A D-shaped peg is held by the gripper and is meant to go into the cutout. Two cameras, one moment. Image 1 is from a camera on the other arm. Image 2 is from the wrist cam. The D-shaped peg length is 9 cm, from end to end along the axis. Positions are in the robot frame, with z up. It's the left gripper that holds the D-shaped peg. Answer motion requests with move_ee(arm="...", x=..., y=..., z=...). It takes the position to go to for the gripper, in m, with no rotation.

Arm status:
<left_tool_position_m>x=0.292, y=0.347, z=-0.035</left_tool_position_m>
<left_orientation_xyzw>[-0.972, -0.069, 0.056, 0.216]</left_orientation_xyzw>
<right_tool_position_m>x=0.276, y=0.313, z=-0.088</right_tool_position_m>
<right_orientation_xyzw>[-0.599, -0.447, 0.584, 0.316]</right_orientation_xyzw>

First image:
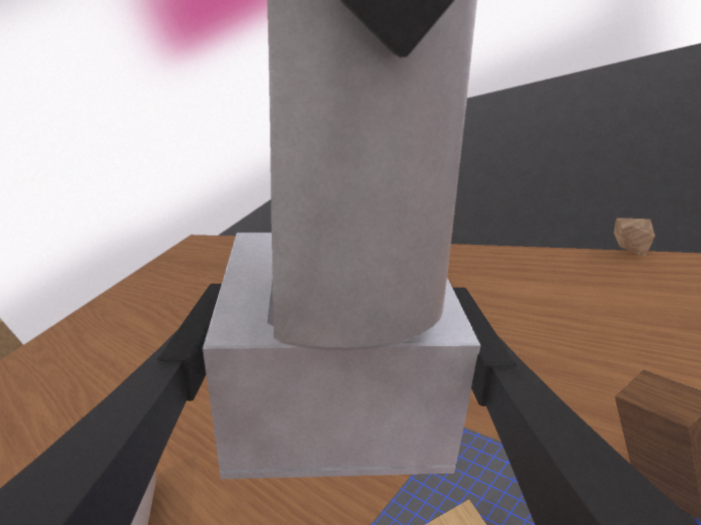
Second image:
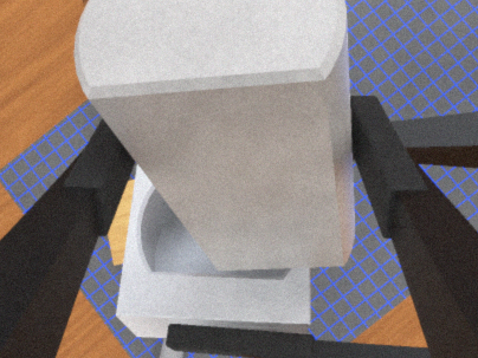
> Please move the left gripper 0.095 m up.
move_ee(arm="left", x=0.292, y=0.347, z=0.060)
